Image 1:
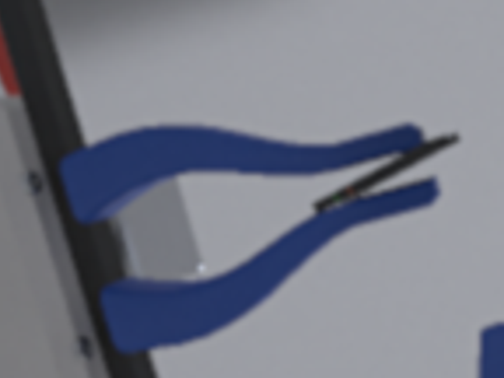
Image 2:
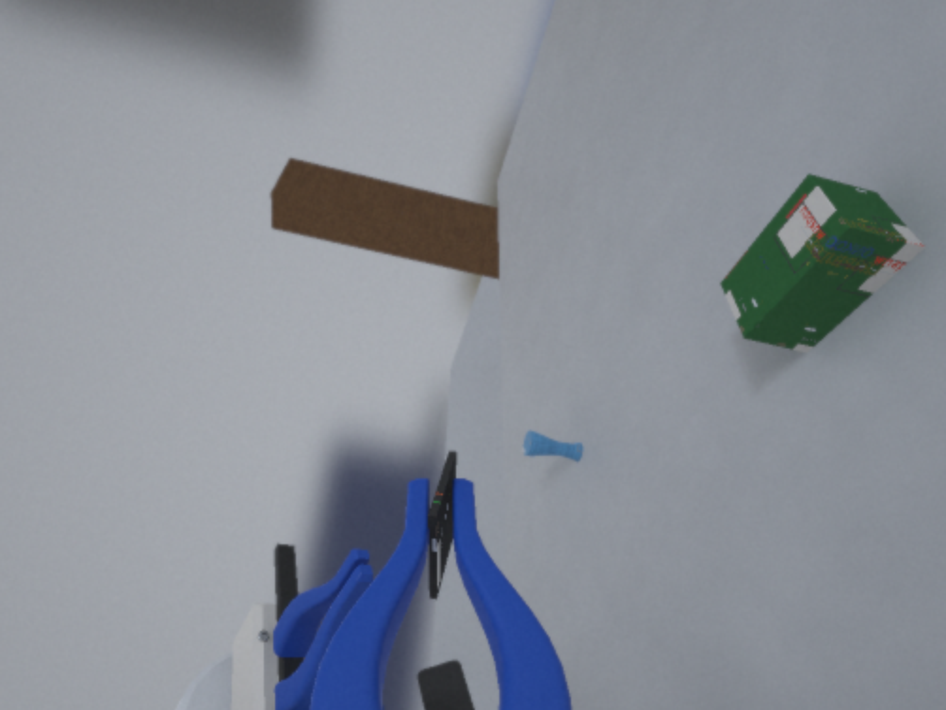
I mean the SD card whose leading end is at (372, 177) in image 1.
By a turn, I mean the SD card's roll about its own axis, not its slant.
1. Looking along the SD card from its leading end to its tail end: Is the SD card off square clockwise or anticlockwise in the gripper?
anticlockwise
